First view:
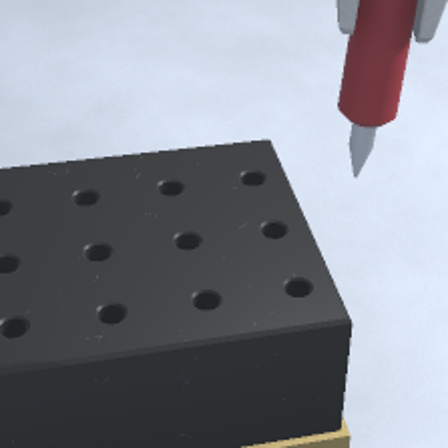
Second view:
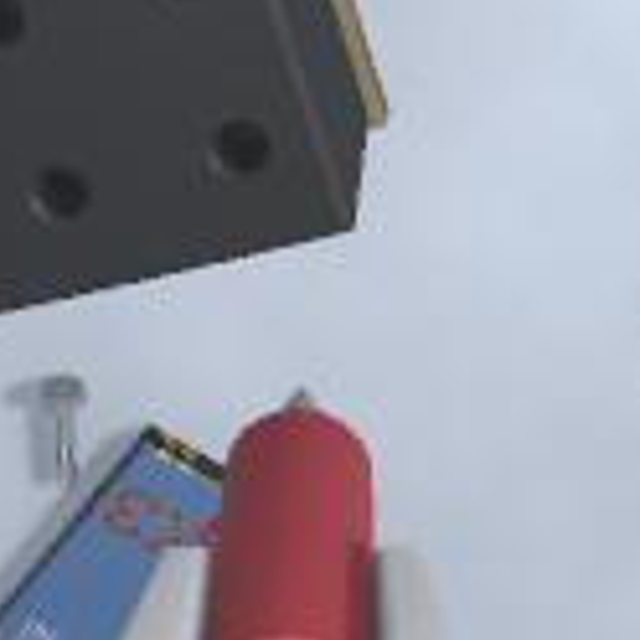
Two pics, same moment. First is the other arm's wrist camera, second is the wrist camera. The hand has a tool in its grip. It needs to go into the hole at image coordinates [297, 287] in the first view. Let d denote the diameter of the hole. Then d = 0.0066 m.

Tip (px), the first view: [355, 176]
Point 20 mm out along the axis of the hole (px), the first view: [302, 222]
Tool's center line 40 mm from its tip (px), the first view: [384, 13]
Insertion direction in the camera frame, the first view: [-0.05, 0.85, 0.53]
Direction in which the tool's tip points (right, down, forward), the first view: [-0.12, 0.89, 0.45]
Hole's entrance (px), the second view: [239, 149]
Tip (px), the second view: [301, 391]
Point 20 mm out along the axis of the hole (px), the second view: [217, 222]
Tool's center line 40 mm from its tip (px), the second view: [293, 613]
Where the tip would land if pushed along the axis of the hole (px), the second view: [330, 216]
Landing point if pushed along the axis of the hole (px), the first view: [341, 312]
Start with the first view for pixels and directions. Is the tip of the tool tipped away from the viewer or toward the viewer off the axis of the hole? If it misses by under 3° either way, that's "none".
Toward
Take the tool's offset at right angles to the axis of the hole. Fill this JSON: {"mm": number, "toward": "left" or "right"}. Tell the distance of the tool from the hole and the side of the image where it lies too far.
{"mm": 11.1, "toward": "right"}
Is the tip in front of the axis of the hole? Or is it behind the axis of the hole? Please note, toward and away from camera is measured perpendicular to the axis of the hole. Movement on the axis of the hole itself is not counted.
In front
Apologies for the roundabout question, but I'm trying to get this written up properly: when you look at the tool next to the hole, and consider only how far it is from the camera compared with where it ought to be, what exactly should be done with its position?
Move it farther from the camera
